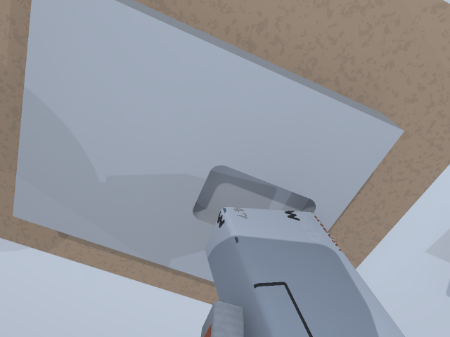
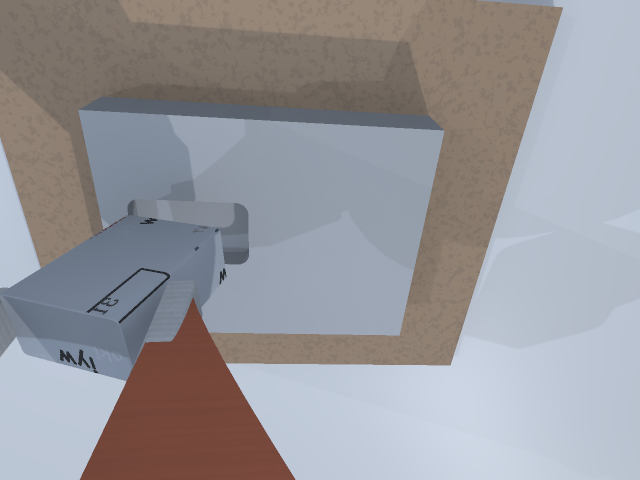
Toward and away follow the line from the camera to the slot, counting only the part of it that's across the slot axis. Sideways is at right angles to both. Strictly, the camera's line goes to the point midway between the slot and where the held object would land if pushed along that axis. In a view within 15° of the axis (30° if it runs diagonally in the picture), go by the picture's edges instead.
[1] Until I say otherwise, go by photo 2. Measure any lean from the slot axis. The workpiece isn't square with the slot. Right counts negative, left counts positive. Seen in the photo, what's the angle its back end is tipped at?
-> 18°
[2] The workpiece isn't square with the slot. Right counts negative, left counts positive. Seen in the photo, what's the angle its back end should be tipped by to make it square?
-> -18°
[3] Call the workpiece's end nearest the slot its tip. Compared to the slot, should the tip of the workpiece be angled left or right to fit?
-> Left.
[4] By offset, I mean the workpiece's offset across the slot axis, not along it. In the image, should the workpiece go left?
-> No
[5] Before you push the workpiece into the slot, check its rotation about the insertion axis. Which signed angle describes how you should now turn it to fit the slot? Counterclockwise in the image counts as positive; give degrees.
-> -5°
